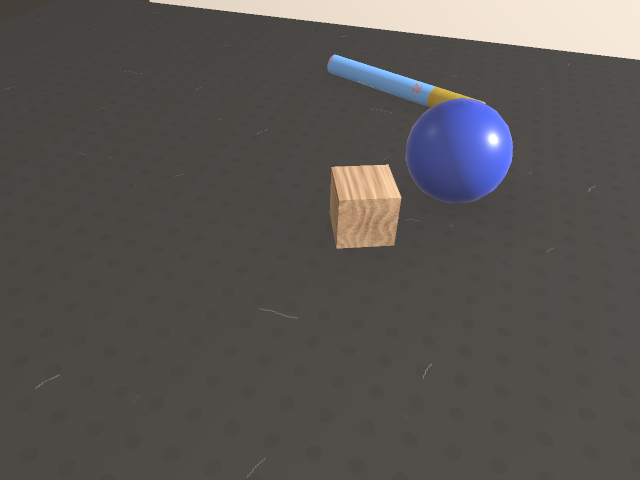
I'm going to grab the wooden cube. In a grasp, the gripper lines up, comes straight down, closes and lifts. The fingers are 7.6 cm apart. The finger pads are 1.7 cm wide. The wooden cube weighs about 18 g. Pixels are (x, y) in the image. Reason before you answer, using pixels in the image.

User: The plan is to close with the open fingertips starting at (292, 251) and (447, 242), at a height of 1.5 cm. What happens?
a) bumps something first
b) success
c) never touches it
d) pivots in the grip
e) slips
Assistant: Way in: clear.
Between the pads: nothing. They close 0.9 cm to the side of it.
Answer: c
